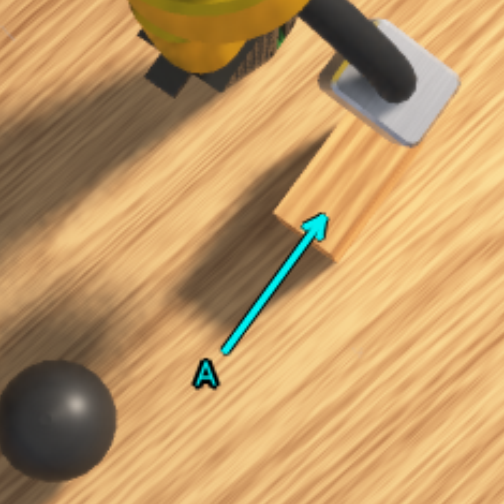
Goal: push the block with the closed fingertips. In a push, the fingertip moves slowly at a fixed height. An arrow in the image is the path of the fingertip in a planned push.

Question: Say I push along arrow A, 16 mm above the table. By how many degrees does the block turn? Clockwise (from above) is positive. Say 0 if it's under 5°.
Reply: 0

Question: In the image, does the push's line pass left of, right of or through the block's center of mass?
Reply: Through it

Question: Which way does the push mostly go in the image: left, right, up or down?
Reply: up

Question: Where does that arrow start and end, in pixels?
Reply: From (225, 350) to (322, 218)
